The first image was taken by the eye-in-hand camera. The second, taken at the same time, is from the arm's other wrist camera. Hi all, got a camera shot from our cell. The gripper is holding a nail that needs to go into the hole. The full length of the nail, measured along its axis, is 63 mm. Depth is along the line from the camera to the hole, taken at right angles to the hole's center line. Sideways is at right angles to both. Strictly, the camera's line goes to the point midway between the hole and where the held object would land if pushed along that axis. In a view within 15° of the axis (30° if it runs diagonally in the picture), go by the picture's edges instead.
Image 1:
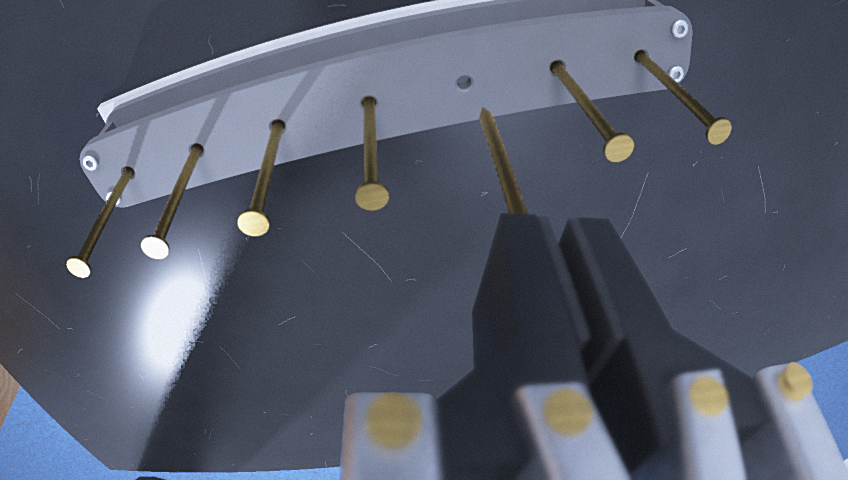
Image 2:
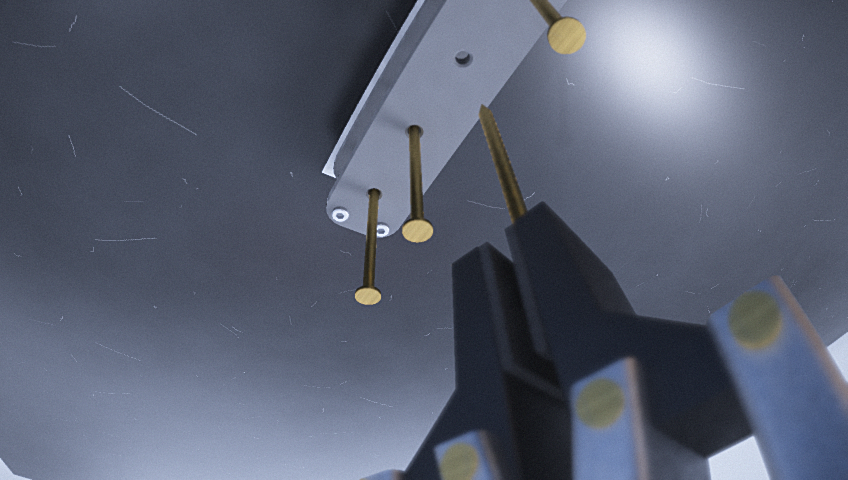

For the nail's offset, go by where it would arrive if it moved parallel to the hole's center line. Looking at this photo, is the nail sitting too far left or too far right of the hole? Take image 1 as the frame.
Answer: It's sitting too far right.

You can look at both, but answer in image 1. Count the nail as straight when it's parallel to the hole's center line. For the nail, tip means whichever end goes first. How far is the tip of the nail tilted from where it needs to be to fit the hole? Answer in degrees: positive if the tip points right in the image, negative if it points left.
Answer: +2°

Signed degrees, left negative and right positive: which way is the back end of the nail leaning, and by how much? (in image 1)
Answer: -2°

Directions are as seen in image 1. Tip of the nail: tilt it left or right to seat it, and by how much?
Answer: Left by 2°

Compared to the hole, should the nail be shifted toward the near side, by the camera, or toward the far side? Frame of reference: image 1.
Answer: Toward the far side, 3.1 mm.

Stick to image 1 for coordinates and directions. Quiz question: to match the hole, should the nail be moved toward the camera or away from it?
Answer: Away from it
